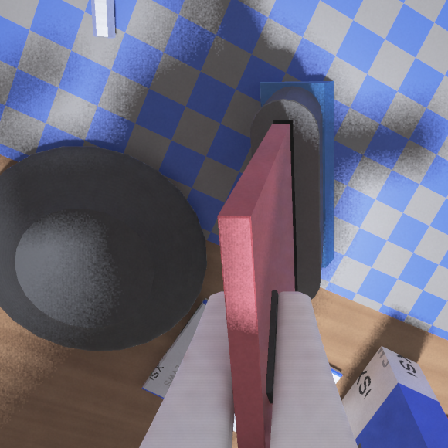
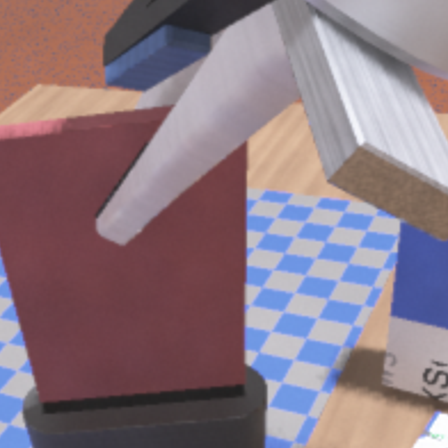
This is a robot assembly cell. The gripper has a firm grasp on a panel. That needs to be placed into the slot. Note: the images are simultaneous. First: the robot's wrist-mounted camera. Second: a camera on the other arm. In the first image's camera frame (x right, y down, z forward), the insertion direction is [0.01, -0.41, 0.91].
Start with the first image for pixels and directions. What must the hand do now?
It's lined up and straight, so slide it straight in.
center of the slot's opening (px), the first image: x=286, y=211
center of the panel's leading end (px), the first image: x=284, y=216
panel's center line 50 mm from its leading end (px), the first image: x=265, y=292
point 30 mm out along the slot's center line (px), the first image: x=276, y=248
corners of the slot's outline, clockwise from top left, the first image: x=273, y=120, x=292, y=120, x=297, y=291, x=280, y=291
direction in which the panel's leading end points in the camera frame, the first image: [0.00, -0.41, 0.91]
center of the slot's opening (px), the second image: x=142, y=397
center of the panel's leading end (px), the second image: x=141, y=386
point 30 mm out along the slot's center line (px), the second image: x=131, y=317
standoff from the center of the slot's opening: 4.6 mm
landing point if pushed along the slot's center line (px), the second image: x=142, y=398
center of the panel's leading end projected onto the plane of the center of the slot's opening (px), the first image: x=285, y=211
